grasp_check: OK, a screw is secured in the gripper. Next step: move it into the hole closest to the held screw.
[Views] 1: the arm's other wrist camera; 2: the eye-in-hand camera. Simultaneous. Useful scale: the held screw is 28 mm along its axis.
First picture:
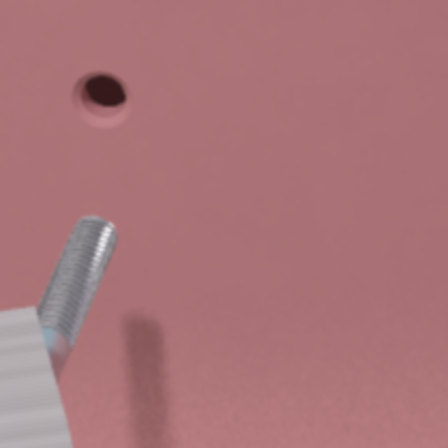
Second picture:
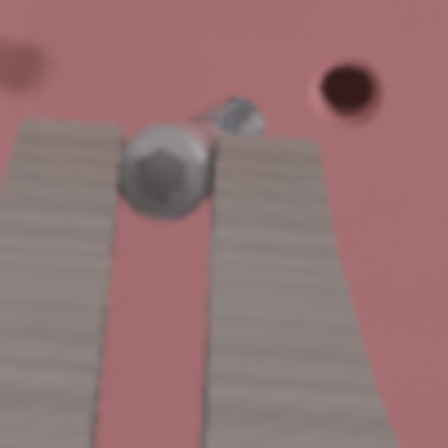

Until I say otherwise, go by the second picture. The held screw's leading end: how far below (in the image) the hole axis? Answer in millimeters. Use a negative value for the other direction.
-0.2
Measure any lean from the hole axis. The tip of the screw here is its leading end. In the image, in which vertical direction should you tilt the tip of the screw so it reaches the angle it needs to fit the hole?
Up
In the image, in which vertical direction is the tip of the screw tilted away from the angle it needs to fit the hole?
Down
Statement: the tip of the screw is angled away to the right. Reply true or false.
true
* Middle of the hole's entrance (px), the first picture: [101, 99]
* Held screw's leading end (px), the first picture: [96, 232]
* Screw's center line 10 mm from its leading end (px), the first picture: [63, 308]
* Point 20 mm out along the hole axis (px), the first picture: [54, 202]
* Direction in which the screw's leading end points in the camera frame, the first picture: [0.31, -0.58, 0.76]
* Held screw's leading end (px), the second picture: [238, 123]
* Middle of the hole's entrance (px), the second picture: [346, 92]
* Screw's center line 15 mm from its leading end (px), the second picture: [199, 149]
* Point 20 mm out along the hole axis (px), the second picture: [346, 160]
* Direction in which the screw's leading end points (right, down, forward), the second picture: [0.23, -0.01, 0.97]
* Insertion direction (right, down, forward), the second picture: [0.08, -0.13, 0.99]
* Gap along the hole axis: 10.8 mm
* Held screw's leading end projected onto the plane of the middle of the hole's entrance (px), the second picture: [243, 88]
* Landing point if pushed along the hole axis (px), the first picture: [118, 176]
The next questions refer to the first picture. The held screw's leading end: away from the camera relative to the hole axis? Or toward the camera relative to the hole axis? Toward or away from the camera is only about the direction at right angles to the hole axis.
Away
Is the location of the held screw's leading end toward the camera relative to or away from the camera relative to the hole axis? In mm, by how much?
Away, 6.6 mm
